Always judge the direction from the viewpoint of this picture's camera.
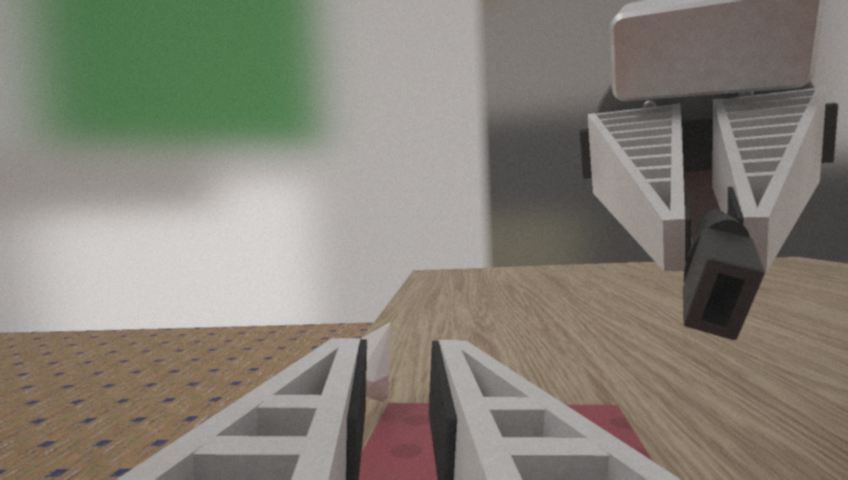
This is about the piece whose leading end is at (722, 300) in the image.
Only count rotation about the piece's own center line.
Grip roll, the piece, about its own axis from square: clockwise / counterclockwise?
clockwise

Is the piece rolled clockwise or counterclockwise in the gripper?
clockwise
